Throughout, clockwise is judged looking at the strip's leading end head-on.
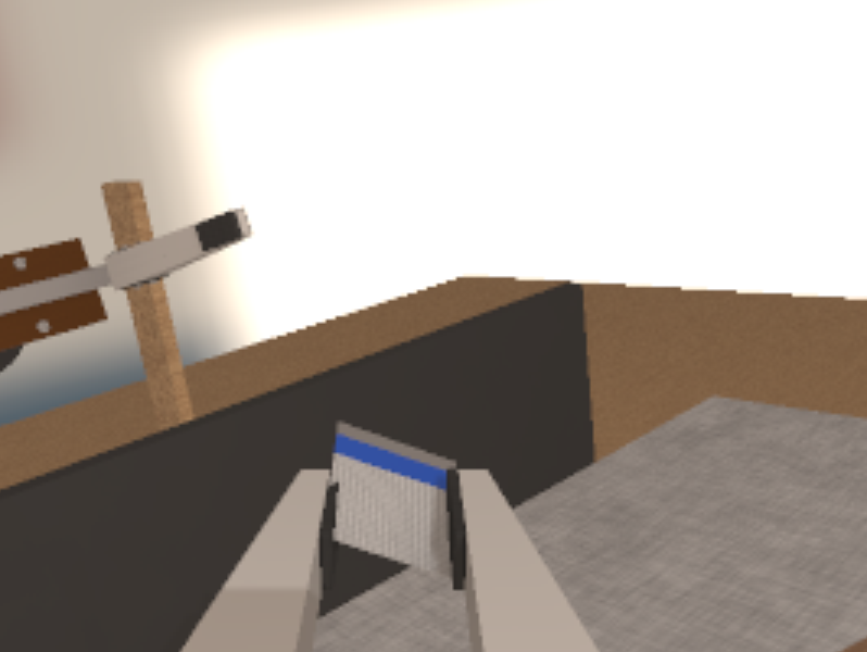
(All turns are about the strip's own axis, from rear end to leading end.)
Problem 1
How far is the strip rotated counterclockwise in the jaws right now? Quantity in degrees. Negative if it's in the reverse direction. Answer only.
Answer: 23
